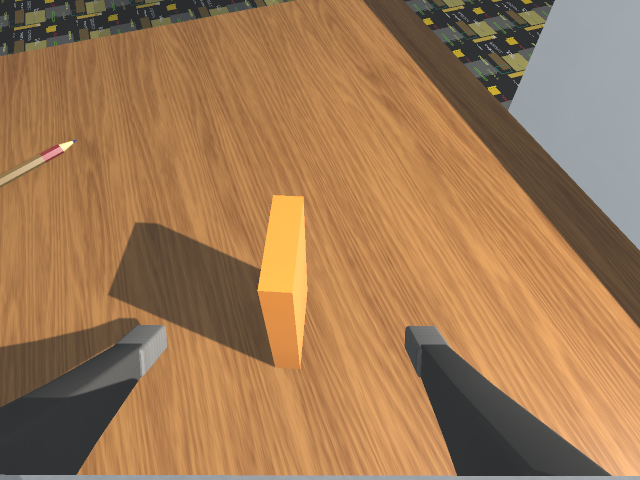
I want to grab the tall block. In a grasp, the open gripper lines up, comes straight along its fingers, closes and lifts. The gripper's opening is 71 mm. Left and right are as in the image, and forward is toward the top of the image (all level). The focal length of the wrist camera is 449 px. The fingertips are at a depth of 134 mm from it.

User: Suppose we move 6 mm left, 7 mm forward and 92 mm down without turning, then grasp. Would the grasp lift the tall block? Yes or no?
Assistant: No

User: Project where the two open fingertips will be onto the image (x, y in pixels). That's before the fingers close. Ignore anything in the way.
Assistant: [211, 400] and [360, 401]
